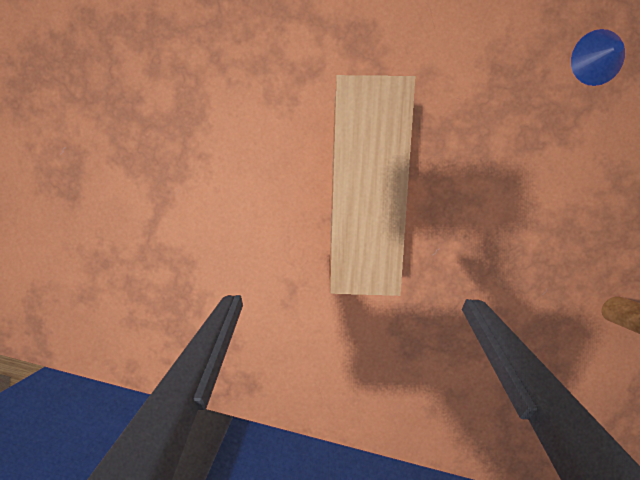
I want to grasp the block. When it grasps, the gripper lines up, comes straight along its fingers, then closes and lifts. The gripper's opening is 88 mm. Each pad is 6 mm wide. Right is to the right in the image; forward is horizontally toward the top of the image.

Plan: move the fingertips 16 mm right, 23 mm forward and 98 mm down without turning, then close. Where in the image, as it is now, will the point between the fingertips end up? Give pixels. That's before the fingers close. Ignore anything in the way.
(362, 224)

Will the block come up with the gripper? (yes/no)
yes
